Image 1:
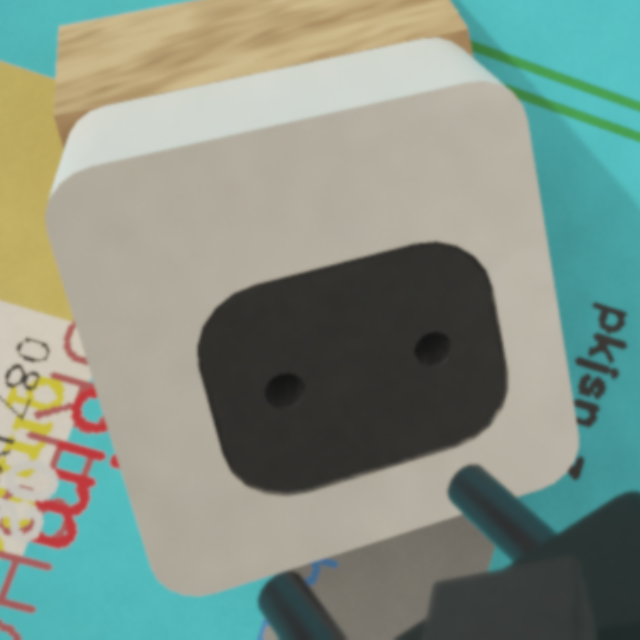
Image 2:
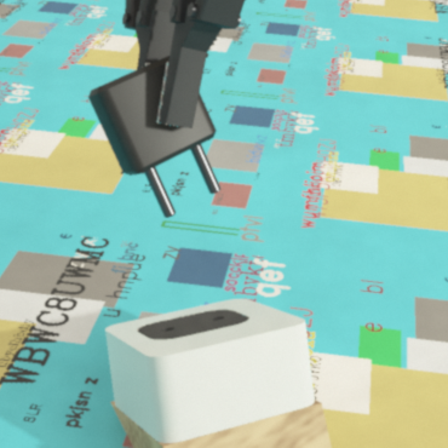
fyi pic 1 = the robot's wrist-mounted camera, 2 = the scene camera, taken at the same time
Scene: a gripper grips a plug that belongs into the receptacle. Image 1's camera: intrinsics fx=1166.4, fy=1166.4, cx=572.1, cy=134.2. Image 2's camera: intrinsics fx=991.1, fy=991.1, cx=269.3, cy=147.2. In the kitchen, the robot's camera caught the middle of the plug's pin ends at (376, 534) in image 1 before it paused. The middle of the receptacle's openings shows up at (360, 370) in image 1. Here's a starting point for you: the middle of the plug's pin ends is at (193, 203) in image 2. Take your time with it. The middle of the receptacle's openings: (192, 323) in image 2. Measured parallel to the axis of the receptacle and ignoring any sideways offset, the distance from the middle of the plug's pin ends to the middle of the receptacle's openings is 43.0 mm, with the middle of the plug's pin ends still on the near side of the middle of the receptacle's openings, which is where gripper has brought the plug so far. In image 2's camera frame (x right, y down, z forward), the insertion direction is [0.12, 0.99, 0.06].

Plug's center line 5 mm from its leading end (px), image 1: (401, 563)
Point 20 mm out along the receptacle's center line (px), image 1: (386, 450)
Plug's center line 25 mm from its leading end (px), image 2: (164, 138)
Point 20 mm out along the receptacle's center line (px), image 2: (186, 268)
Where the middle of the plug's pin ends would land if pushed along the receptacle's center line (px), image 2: (208, 324)
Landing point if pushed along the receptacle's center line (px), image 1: (322, 335)
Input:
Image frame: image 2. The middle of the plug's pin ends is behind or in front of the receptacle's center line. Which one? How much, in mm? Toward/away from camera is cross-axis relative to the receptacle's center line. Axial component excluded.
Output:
4 mm in front
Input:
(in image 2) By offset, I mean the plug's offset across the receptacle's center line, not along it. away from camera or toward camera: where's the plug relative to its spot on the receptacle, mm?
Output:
toward camera, 4 mm
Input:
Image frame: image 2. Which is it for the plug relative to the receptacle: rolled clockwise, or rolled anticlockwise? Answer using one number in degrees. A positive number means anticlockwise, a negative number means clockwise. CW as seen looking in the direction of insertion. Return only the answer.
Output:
3
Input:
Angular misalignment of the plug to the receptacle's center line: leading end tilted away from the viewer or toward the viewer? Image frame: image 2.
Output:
Away
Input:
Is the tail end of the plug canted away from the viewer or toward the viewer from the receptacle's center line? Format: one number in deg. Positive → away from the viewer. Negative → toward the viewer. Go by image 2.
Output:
-3
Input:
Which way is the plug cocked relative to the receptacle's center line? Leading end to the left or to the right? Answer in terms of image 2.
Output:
Right
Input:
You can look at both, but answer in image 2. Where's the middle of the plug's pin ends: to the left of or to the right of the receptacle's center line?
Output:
Right
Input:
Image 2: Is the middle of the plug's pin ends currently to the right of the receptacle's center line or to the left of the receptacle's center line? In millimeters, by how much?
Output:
5 mm right
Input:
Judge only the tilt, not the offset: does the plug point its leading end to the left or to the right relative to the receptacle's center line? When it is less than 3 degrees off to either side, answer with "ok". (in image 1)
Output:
Left
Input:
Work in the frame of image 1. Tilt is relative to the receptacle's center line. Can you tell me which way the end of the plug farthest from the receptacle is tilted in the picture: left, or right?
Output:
Right
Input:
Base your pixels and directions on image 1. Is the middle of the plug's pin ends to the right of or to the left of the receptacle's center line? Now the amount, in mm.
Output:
3 mm left
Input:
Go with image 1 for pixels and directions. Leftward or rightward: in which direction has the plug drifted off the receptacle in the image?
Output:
Leftward
